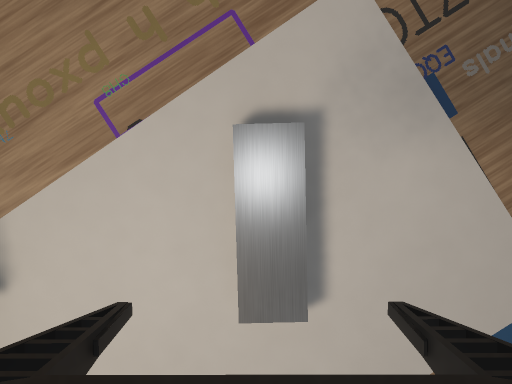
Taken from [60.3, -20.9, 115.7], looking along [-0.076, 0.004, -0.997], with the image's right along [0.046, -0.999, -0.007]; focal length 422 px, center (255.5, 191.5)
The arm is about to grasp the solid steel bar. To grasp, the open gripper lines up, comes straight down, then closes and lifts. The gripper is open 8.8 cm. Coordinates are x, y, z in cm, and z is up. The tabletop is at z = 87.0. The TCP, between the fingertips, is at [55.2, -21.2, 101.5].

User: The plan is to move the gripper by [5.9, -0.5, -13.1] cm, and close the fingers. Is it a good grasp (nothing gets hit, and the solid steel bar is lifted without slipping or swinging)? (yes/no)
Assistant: no

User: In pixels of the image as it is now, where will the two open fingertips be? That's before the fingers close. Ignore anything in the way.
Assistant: [202, 148] and [339, 148]

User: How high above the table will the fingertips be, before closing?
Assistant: 1.4 cm

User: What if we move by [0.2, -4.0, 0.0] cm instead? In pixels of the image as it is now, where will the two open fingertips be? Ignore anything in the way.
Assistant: [247, 308] and [503, 308]

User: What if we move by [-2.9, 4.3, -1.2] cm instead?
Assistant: [26, 366] and [258, 366]

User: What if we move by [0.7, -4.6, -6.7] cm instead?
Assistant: [264, 252] and [439, 252]

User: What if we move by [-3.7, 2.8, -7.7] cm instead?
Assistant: [122, 322] and [287, 322]

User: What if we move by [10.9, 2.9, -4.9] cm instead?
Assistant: [105, 27] and [304, 26]

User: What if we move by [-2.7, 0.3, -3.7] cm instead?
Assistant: [149, 339] and [350, 339]

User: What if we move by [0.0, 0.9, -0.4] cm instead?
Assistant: [110, 303] and [358, 302]
